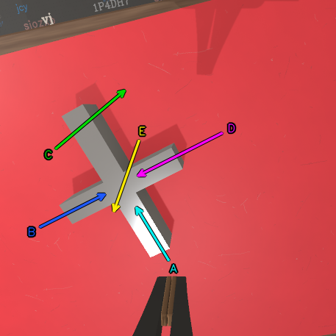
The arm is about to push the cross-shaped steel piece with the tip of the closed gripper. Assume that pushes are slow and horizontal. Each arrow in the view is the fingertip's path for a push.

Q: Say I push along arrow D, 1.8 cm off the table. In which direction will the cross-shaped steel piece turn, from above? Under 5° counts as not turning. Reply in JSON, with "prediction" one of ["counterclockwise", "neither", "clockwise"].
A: {"prediction": "neither"}
